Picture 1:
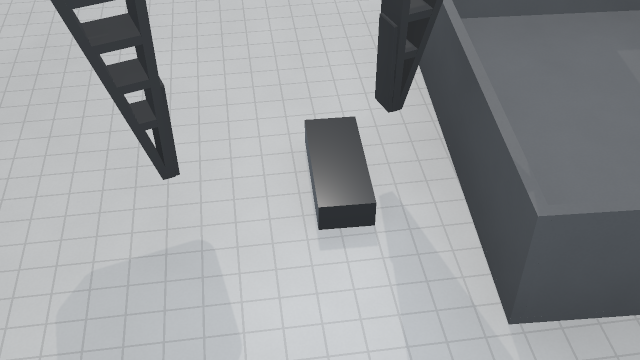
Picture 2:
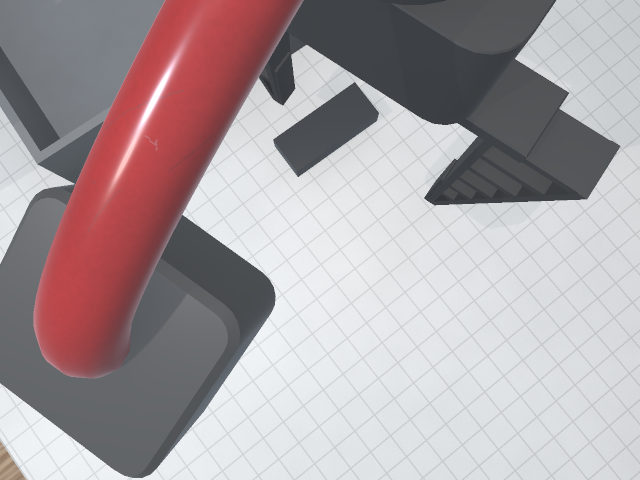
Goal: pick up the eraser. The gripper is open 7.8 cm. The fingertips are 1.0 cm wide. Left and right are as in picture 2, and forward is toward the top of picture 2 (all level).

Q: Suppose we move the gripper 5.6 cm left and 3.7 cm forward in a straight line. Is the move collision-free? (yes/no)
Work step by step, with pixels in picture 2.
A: Path of the gripper's tip: [358, 142] to [238, 67]
Height above the table: 2.7 cm to 2.7 cm
After 1.8 cm, a finger hits the tray at [239, 33].
Answer: no
